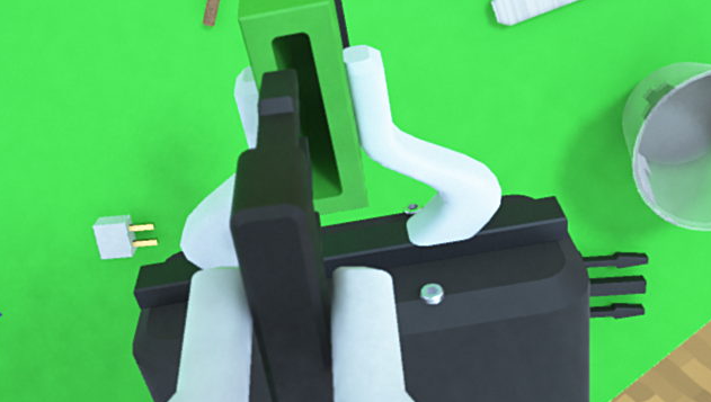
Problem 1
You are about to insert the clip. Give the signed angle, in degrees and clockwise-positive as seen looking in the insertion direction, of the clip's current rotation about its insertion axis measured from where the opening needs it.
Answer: +3°
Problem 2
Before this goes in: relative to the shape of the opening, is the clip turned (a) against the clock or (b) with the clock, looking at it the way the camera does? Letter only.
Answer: b
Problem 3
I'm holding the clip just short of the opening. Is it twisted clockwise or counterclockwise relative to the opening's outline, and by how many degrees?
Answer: Clockwise, 3 degrees.
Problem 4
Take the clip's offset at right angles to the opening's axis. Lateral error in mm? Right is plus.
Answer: -3 mm
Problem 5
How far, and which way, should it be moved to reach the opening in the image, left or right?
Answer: 3 mm right
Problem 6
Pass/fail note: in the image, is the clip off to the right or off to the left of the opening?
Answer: Off to the left
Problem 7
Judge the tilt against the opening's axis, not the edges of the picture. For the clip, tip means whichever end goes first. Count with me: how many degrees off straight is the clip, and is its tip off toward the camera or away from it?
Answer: 6 degrees, away from the camera.
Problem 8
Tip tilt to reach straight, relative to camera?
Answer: 6° toward the camera.
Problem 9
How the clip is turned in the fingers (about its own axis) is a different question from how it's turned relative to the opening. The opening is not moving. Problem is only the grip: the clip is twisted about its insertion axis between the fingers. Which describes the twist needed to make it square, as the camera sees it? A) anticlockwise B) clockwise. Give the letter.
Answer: B
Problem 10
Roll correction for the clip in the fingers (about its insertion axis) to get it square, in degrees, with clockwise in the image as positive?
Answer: 9°
